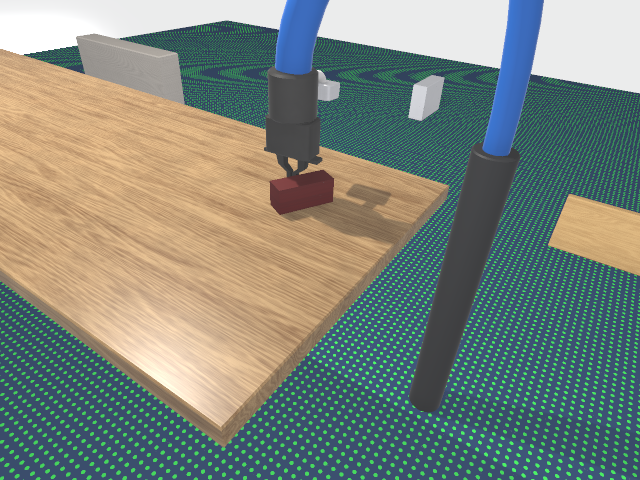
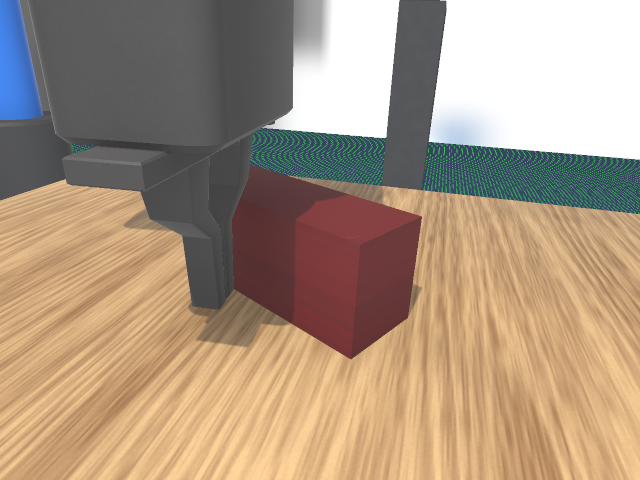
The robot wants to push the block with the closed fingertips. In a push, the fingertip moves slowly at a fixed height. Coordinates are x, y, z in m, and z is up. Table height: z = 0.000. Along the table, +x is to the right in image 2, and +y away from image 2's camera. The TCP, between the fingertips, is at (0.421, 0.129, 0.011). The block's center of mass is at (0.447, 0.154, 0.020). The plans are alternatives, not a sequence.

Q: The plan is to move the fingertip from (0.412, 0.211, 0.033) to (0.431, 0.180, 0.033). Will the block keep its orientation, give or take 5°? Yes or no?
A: Yes

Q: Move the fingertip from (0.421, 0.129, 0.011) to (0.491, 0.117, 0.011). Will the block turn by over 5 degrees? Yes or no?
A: Yes

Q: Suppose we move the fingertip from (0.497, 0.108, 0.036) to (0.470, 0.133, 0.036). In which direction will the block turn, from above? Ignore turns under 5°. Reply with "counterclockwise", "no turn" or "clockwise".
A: no turn

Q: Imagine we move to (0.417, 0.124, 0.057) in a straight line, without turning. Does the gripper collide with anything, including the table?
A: No

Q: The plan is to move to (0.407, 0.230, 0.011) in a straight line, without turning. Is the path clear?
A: No.

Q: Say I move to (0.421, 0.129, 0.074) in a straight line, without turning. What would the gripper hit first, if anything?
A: Nothing

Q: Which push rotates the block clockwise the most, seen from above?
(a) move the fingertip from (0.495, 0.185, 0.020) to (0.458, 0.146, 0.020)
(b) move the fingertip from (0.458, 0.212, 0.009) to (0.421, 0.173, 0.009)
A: (a)

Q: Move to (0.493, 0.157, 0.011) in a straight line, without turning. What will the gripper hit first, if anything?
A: The block
